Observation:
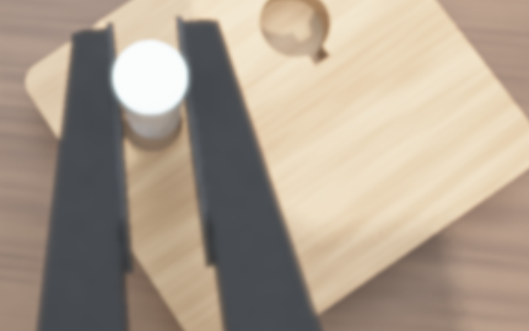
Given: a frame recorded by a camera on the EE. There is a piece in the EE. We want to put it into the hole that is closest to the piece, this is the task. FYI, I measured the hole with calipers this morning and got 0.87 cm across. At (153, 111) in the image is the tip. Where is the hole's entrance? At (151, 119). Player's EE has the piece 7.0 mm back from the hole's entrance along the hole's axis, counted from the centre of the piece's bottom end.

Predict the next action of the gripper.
It's lined up and straight, so slide it straight in.

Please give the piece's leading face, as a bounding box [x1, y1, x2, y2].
[126, 84, 180, 138]

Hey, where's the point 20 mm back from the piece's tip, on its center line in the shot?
(152, 96)

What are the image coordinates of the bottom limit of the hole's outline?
(152, 151)

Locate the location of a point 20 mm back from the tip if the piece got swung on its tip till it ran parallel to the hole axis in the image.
(152, 96)

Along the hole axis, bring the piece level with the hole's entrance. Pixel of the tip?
(153, 115)
